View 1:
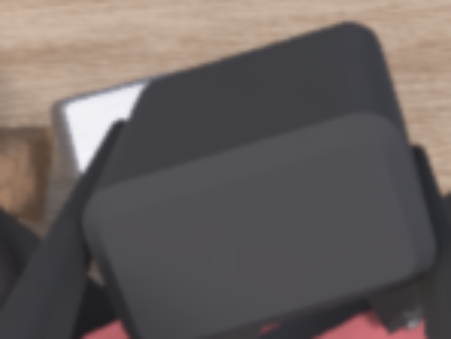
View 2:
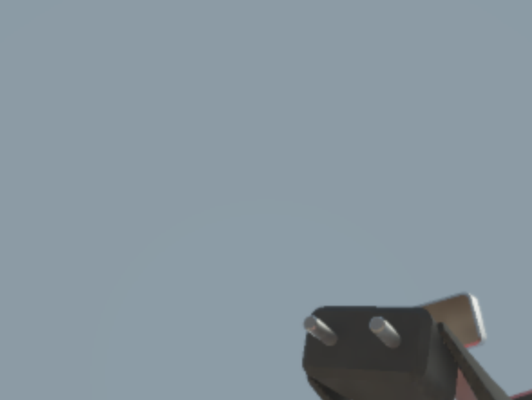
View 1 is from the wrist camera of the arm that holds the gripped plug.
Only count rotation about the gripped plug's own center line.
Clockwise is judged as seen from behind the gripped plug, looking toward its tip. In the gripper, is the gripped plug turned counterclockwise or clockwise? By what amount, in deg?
counterclockwise, 22.9 deg
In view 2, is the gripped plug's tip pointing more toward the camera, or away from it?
toward
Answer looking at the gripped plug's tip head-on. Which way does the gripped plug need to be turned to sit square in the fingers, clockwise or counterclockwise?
counterclockwise
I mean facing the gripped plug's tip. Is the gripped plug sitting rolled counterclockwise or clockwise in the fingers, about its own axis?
clockwise
